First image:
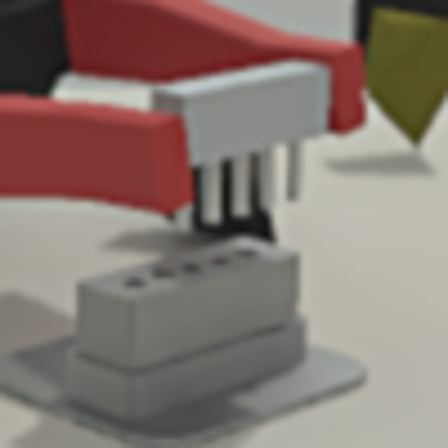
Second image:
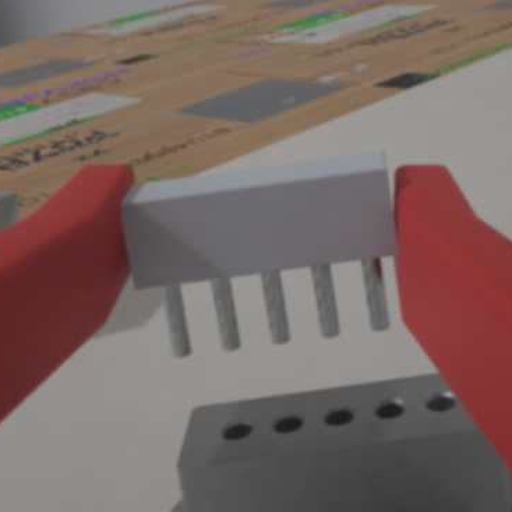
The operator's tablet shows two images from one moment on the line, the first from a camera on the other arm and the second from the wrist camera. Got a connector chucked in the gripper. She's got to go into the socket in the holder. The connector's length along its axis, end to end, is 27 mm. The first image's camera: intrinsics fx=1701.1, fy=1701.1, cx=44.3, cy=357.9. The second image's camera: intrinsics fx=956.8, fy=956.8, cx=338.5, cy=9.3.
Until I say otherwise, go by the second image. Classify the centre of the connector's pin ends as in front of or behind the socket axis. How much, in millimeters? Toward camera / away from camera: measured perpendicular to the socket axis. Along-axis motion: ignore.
7 mm behind
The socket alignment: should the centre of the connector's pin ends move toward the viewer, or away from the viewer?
toward
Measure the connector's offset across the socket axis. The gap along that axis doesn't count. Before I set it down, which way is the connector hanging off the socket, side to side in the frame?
Left
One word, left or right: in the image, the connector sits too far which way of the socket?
left
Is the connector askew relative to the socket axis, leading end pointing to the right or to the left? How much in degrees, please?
0°
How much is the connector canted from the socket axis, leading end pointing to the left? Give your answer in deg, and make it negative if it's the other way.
0
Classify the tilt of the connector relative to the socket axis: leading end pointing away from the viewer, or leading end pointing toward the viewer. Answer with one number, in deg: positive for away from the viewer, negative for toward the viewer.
0
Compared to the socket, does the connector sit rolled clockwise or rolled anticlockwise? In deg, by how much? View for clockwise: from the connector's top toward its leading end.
0°
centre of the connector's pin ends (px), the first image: (239, 213)
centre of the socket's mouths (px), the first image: (191, 267)
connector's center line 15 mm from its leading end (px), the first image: (241, 139)
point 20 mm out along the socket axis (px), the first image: (193, 170)
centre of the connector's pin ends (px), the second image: (281, 339)
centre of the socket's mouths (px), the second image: (338, 415)
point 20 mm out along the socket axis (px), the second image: (319, 295)
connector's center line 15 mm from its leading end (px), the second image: (267, 251)
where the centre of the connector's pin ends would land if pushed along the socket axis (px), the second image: (291, 402)
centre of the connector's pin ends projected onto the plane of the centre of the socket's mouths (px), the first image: (238, 265)
